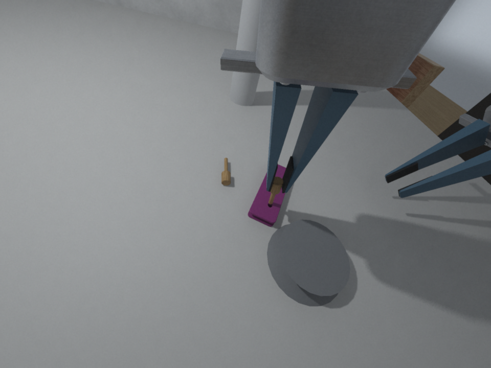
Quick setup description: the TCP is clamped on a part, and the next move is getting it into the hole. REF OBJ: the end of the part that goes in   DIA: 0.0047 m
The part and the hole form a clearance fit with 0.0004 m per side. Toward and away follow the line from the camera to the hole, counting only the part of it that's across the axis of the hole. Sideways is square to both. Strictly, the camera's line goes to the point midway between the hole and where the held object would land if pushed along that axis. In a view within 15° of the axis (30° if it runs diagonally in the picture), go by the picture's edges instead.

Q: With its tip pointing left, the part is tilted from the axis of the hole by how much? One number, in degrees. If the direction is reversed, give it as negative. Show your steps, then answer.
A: Tip at [270, 202]
30 mm back along its center line: [275, 187]
If it were straight, that would be at [279, 186]
The difference has a component of 3.2 px left
At about 1.01 px/mm, that's 3.2 / 1.01 = 3.2 mm
Its upper end leans asin(3.2 / 30) = 6° that way, so its tip points right
Final answer: -6

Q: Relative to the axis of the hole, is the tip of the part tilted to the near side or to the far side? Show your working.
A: If it were straight, the part would be seen about 38° from end-on
It's seen about 32° from end-on
Its upper end leans 38 - 32 = 6° to the near side, so its tip points to the far side
Final answer: Far side

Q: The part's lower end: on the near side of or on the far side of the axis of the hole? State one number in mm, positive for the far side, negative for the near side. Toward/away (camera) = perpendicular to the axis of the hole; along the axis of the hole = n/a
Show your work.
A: Tip at [270, 202], hole at [270, 205]
Gap along the axis ≈ 1.5 mm
Pushed straight in, it lands at [270, 203]
Its miss has a component of 1.7 px to the far side
Scale that way ≈ 0.71 px/mm
Offset = 1.7 / 0.71 = 2.4 mm
Final answer: 2.4

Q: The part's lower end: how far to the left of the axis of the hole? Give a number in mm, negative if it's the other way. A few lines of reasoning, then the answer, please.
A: Tip at [270, 202], hole at [270, 205]
Gap along the axis ≈ 1.5 mm
Pushed straight in, it lands at [270, 203]
Its miss has a component of 1.1 px left
Scale that way ≈ 0.9 px/mm
Offset = 1.1 / 0.9 = 1.2 mm
Final answer: 1.2

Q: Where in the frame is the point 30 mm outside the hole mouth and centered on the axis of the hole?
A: [279, 189]

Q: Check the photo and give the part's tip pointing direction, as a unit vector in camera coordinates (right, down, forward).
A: [-0.06, 0.59, 0.81]

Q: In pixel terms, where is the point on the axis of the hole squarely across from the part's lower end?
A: [270, 204]
